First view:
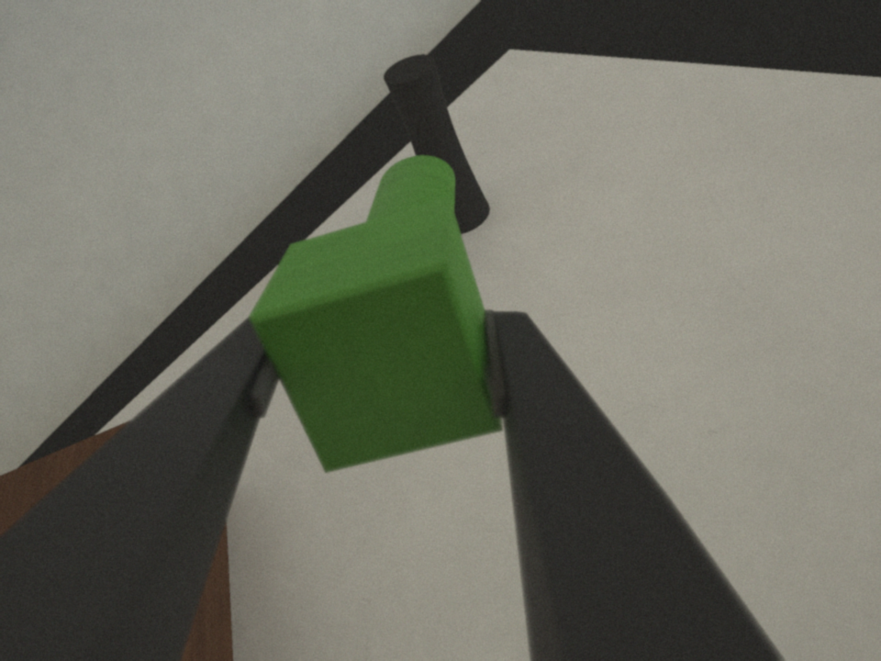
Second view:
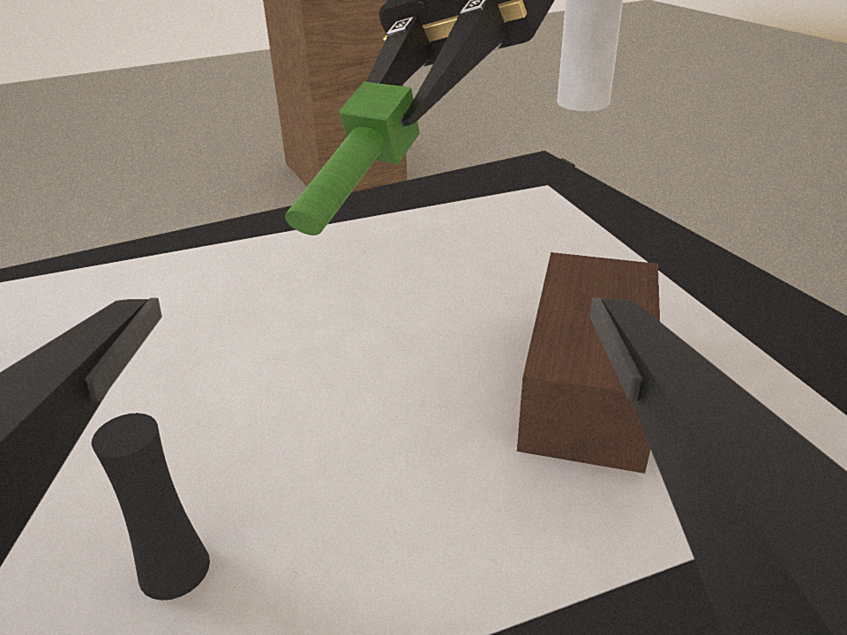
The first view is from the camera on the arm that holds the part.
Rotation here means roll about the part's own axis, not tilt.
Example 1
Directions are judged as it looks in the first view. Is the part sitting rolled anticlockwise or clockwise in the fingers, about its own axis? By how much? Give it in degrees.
17° anticlockwise
